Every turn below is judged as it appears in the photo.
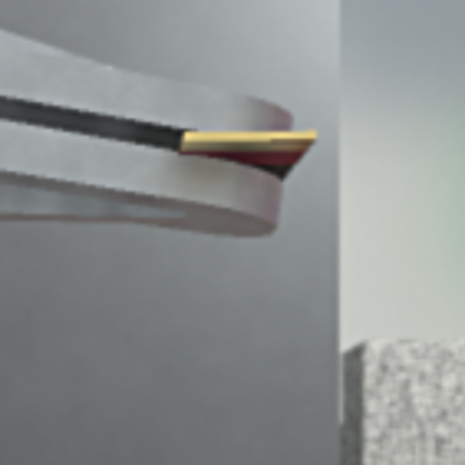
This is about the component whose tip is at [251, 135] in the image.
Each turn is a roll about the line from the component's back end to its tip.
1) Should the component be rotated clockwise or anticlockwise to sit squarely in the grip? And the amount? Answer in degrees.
Clockwise, 11°
